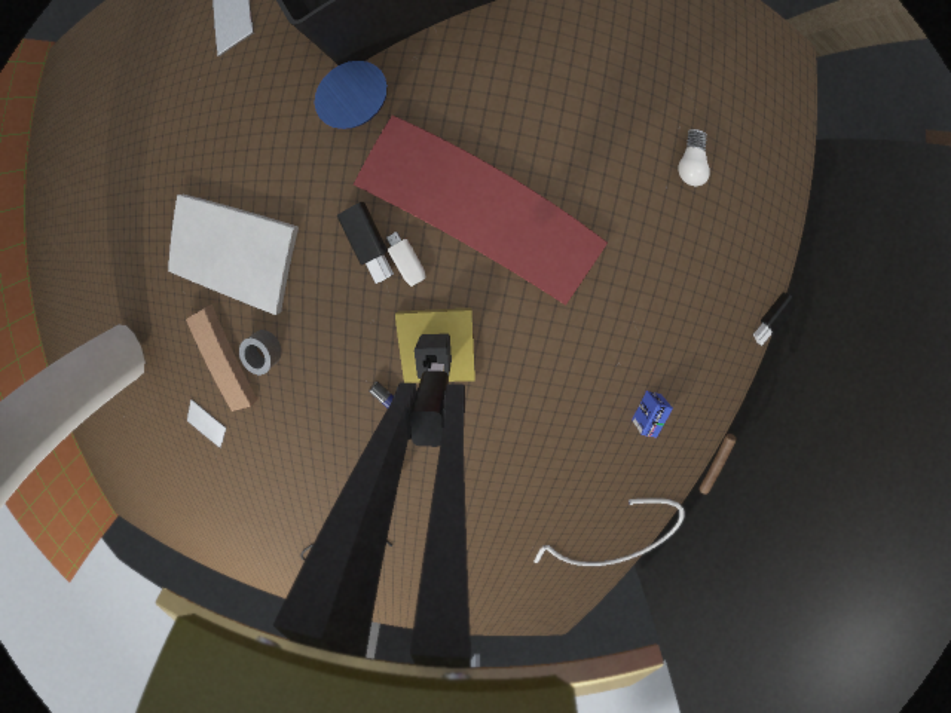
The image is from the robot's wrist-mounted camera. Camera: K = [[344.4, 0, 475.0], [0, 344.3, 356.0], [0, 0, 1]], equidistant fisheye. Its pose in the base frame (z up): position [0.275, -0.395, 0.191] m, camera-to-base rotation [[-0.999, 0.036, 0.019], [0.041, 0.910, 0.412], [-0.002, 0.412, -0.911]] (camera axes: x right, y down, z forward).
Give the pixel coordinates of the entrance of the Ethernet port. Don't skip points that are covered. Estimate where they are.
(431, 363)
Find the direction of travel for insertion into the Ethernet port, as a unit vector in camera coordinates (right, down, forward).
[0.00, -0.41, 0.91]
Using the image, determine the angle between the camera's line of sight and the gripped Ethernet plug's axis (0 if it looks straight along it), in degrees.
27.8°
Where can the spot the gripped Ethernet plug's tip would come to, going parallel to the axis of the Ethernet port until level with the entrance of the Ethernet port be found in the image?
(442, 353)
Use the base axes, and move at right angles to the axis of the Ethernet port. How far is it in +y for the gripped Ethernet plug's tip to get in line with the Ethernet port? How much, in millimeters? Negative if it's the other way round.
7
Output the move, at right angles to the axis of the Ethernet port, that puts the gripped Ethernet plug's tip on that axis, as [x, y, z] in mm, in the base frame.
[7.6, 7.0, 0.0]
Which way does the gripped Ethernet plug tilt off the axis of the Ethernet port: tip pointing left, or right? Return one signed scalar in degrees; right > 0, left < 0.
0.0
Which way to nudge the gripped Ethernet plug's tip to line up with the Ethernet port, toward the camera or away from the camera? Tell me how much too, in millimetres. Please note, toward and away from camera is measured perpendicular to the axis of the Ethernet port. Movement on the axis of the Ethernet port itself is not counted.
Away, 9 mm
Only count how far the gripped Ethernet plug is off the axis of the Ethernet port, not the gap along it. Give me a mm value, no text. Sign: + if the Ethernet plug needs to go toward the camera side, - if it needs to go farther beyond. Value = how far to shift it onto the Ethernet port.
-9
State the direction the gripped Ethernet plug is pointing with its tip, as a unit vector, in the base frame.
[0.00, 0.00, -1.00]
